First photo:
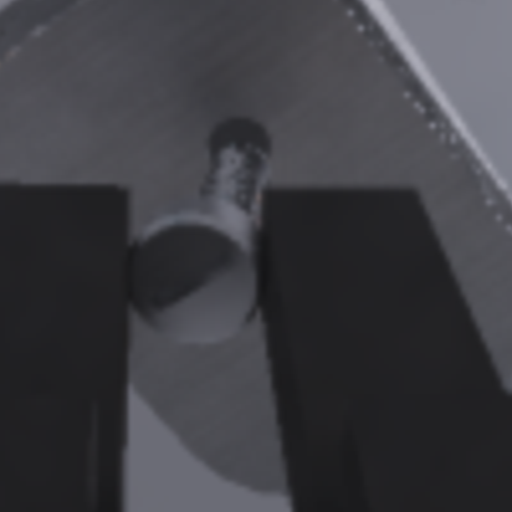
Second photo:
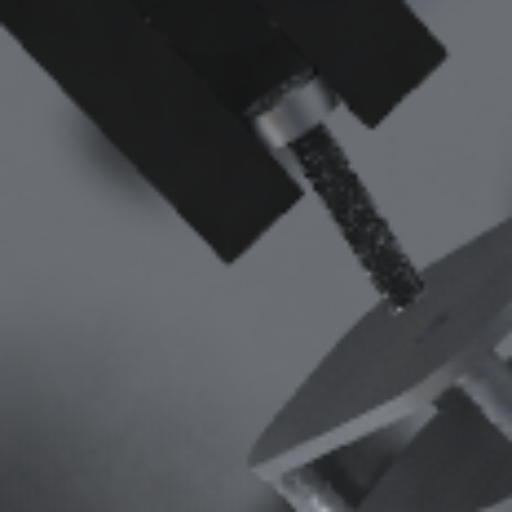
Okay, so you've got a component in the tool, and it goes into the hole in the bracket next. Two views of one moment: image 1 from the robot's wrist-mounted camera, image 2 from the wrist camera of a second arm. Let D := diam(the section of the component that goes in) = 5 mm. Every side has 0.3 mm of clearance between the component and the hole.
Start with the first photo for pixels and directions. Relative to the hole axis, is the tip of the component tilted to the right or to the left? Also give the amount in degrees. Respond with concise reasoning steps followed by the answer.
Tip at (243, 172)
20 mm back along its center line: (207, 250)
If it were straight, that would be at (258, 272)
The difference has a component of 47.1 px to the left
At about 14.21 px/mm, that's 47.1 / 14.21 = 3.3 mm
Its rear end leans asin(3.3 / 20) = 9° that way, so its tip points to the right
Answer: Right, 9 degrees
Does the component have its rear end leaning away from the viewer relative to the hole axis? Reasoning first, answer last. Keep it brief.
Tip at (243, 172)
20 mm back along its center line: (207, 250)
If it were straight, that would be at (258, 272)
The difference has a component of 26.4 px toward the viewer
At about 12.74 px/mm, that's 26.4 / 12.74 = 2.1 mm
Its rear end leans asin(2.1 / 20) = 6° that way, so its tip points away from the viewer
Answer: No
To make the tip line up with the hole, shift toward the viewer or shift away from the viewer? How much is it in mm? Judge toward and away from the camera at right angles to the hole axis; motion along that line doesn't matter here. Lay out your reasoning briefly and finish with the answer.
The first photo: tip at (243, 172), hole at (239, 147)
The second photo: tip at (409, 301), hole at (434, 326)
Let g be the gap along the axis, d the offset away from the first photo's camera, and s the offset to the right in the first photo
s ≈ 0.0 mm
In the first photo it looks 2.1 mm out along the axis: 0.35 g + 0.94 d = 2.1
In the second photo it looks 3.9 mm out along the axis: 0.98 g + 0.2 d - 0.03 s = 3.9
Solving: g = 3.8 mm, d = 0.8 mm
Answer: Toward, 0.8 mm
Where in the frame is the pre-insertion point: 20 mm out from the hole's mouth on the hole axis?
(253, 240)
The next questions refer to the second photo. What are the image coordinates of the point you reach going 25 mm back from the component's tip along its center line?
(287, 103)
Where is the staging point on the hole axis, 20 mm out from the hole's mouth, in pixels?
(309, 190)
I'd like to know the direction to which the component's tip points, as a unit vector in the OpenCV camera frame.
[0.53, 0.79, 0.31]
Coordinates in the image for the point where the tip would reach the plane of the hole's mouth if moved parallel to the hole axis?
(432, 326)
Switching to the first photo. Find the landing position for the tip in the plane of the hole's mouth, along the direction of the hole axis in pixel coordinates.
(240, 156)
